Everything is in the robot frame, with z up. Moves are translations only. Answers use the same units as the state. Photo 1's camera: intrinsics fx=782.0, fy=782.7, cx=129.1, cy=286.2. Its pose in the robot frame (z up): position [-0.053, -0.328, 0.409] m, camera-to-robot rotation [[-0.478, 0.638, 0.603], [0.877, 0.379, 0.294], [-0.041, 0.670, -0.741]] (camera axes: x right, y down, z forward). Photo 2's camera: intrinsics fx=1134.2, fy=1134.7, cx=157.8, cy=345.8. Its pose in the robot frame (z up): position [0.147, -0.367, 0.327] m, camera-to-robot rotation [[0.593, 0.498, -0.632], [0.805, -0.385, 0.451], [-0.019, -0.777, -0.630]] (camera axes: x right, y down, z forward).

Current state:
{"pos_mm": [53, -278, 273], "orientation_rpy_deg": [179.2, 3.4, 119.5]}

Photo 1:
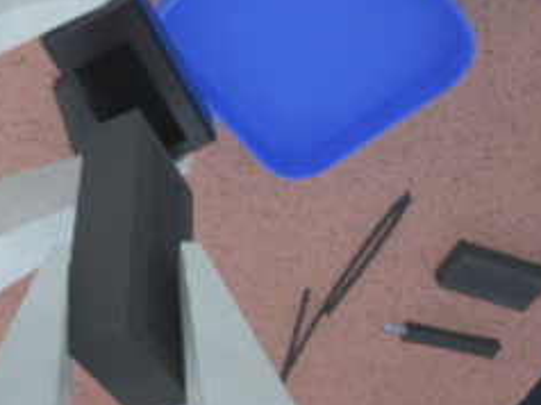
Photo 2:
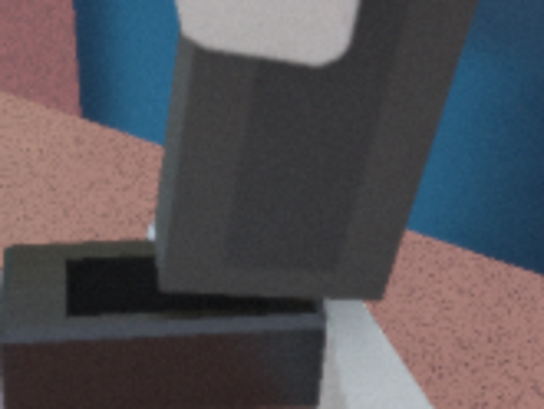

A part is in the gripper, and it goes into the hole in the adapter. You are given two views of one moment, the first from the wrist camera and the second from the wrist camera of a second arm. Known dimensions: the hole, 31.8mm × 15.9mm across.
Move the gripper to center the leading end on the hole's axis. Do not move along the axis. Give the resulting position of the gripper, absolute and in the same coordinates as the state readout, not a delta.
[42, -286, 273]
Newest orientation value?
[179.2, 3.4, 119.5]
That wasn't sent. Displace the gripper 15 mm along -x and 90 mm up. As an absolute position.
[38, -278, 363]
